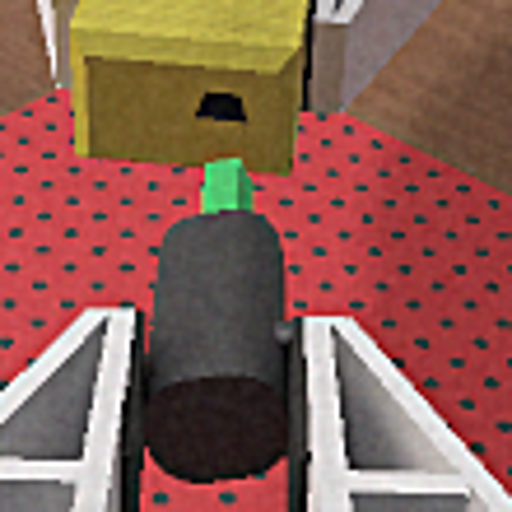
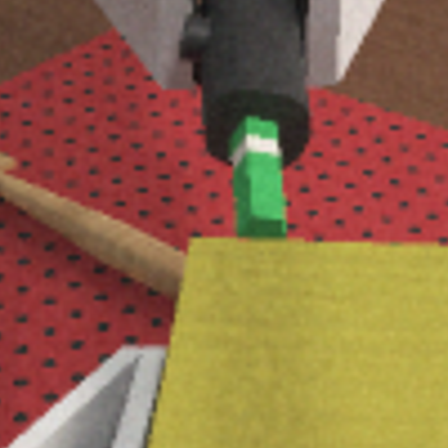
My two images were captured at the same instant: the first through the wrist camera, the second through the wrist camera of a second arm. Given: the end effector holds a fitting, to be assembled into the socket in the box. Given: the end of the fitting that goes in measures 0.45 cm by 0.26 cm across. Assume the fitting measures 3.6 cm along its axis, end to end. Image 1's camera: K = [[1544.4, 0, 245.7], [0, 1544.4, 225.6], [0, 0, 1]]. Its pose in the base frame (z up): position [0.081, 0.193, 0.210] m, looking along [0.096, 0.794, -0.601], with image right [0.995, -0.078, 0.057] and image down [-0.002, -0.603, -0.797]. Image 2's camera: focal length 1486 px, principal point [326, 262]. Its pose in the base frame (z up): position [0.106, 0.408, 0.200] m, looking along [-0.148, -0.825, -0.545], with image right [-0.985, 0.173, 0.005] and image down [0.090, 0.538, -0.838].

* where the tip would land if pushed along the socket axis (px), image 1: [239, 104]
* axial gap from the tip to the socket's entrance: 10.2 mm
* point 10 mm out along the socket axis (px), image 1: [206, 173]
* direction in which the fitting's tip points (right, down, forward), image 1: [0.01, -0.50, 0.87]
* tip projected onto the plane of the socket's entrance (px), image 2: [258, 291]
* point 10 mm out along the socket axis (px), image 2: [284, 235]
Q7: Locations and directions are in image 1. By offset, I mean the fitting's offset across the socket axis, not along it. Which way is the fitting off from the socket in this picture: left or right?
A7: right
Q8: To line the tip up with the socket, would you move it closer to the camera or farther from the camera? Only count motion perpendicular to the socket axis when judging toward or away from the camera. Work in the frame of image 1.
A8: farther
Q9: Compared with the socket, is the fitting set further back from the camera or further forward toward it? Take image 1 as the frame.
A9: Further forward
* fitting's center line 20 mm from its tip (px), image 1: [220, 298]
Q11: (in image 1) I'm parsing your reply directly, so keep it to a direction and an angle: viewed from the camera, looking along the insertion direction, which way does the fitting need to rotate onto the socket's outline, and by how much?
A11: clockwise 13°
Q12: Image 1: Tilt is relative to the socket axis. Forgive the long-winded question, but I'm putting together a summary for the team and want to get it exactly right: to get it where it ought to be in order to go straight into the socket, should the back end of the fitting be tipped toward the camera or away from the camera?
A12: Away
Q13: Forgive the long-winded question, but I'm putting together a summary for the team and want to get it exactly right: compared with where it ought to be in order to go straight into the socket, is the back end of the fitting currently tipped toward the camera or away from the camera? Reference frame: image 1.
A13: Toward
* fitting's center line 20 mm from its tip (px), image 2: [254, 97]
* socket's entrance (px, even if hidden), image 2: [279, 296]
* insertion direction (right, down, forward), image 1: [0.12, -0.64, 0.76]
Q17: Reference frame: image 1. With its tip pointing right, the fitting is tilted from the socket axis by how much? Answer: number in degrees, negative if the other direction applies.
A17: -4
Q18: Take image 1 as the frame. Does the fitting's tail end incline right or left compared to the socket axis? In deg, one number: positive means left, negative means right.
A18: -4
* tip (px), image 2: [265, 229]
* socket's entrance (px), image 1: [221, 106]
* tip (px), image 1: [225, 173]
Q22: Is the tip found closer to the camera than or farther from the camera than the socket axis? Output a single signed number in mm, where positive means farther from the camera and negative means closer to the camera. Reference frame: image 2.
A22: -0.3
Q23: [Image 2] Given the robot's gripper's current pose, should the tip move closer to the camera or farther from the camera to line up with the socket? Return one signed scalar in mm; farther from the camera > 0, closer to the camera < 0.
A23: 0.3
